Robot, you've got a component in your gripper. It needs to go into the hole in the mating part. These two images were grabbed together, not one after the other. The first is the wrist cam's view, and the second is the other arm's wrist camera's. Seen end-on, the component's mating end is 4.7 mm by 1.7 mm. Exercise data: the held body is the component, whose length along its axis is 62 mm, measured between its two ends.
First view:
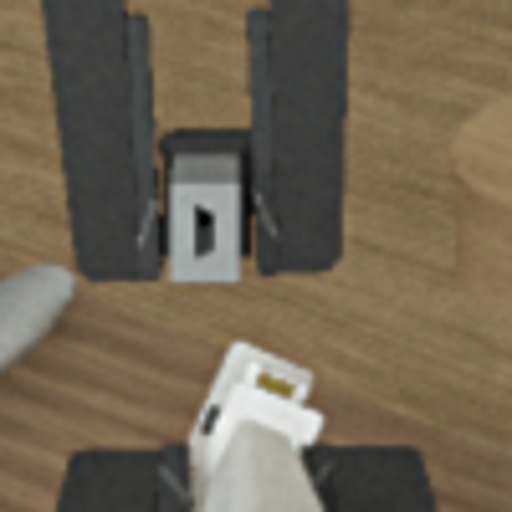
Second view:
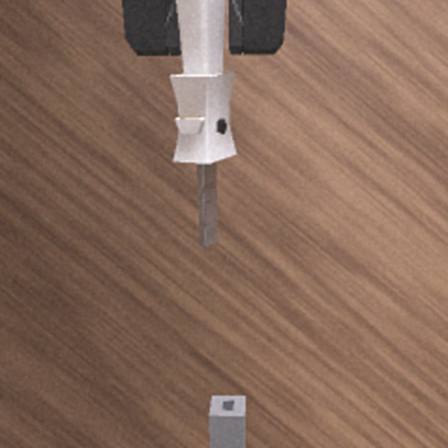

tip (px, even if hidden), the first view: (244, 374)
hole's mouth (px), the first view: (204, 232)
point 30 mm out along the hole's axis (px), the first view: (201, 305)
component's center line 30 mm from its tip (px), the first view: (250, 473)
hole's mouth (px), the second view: (228, 405)
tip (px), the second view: (207, 244)
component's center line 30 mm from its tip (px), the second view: (202, 56)
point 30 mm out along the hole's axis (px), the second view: (226, 239)
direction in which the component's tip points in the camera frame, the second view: [0.02, 0.90, 0.44]
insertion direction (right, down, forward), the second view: [0.01, 0.91, 0.43]
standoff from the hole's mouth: 27.6 mm
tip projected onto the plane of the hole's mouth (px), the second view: (210, 391)
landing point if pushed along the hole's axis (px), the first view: (242, 299)

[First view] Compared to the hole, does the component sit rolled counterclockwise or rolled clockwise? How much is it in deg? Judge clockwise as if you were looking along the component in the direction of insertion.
clockwise, 24°

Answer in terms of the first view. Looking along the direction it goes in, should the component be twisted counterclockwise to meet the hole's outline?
Yes.

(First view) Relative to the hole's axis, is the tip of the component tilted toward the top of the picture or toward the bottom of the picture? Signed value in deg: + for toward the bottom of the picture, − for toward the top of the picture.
1

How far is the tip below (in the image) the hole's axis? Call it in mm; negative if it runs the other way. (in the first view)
6.5

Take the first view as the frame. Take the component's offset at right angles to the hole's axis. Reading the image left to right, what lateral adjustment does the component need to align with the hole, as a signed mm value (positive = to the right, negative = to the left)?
-3.6 mm

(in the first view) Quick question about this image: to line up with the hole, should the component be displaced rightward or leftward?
It should be displaced leftward.

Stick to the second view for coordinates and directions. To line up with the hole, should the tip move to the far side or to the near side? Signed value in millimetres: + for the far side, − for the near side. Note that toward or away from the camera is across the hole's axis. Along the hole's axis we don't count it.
-6.7

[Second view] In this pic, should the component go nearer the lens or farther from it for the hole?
Nearer
